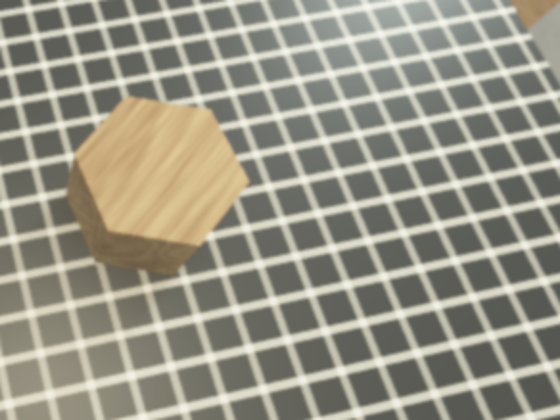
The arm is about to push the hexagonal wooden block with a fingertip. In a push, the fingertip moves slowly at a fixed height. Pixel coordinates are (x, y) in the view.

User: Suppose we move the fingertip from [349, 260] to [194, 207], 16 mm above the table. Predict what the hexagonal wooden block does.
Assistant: It slides along with almost no turn.
